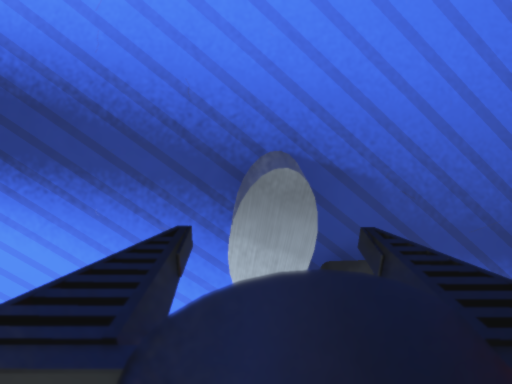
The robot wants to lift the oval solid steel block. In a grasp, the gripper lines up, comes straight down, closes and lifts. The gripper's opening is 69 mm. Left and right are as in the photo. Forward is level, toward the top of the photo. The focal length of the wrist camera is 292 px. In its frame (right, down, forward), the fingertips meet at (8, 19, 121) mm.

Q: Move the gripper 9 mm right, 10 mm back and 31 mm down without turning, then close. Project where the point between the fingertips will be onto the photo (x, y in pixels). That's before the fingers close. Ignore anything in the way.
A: (288, 224)

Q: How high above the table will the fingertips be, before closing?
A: 23 mm

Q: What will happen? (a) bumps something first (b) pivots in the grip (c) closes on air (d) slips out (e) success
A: e
